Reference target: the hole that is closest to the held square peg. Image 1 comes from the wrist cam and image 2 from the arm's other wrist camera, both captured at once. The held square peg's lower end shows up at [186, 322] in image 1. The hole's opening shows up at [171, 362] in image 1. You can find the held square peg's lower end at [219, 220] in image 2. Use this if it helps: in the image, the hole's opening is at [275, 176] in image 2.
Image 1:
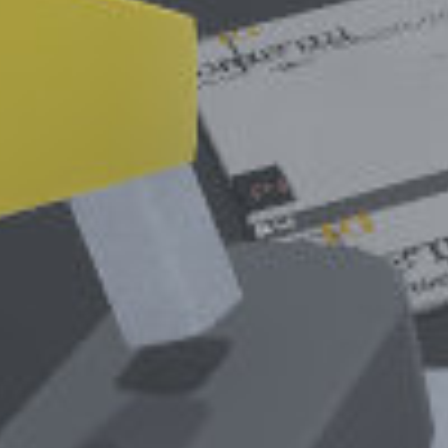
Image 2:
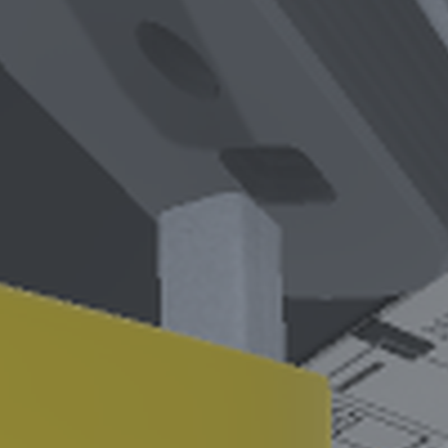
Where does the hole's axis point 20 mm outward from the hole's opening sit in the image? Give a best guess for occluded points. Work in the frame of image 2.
[225, 367]
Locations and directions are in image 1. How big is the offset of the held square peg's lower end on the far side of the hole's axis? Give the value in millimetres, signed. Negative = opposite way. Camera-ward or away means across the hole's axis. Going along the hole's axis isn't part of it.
-3
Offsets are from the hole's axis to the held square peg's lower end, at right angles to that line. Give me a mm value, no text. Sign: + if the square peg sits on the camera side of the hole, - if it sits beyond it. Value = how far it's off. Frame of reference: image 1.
3
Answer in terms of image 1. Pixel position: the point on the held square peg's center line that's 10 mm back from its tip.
[145, 221]
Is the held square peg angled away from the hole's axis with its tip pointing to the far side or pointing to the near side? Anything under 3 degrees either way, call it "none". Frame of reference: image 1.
Near side
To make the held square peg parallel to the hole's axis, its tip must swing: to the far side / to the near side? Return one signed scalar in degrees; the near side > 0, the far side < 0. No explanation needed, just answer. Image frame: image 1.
-13
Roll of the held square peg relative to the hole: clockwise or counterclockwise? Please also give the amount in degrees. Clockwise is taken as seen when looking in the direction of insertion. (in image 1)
0 degrees
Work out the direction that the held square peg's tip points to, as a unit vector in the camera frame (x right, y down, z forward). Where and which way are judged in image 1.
[0.34, 0.92, 0.19]
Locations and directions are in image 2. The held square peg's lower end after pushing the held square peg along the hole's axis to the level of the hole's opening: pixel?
[233, 169]
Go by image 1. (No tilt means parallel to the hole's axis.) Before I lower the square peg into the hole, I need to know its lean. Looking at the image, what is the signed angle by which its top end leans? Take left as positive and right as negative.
7°
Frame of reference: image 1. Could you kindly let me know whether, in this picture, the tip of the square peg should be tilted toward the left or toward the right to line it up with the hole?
The tip should be tilted toward the left.
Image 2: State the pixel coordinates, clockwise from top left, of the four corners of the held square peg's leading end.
[151, 212], [238, 186], [285, 228], [202, 252]
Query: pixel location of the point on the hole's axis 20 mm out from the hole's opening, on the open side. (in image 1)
[122, 170]
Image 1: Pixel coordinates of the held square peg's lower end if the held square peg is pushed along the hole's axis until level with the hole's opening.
[199, 374]
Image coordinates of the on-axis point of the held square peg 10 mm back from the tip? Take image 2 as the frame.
[222, 318]
